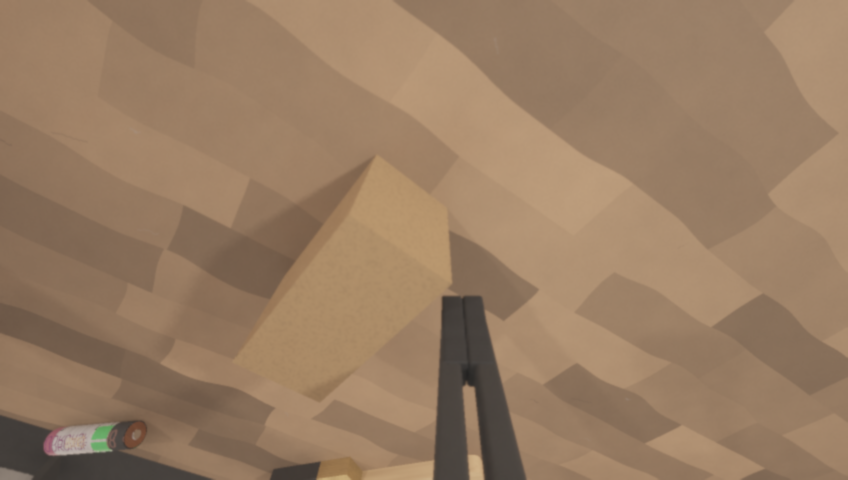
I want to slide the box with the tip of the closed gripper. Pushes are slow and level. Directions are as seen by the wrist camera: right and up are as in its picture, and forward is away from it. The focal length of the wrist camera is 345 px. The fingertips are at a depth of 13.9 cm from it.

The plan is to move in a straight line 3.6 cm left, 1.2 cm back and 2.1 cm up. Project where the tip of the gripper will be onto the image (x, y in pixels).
[367, 256]

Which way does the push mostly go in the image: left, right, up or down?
left

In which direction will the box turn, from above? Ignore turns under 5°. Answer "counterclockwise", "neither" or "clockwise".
counterclockwise

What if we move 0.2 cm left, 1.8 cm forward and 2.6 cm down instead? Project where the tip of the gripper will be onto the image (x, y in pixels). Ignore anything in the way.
[452, 355]

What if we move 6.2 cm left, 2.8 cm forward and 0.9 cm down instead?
[326, 313]

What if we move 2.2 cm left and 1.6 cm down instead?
[407, 347]

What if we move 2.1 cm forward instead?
[456, 298]

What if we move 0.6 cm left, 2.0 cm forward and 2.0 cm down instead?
[443, 341]

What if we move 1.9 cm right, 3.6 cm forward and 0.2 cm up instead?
[492, 288]

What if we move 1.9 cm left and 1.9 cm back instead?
[411, 317]

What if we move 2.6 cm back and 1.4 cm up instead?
[469, 280]
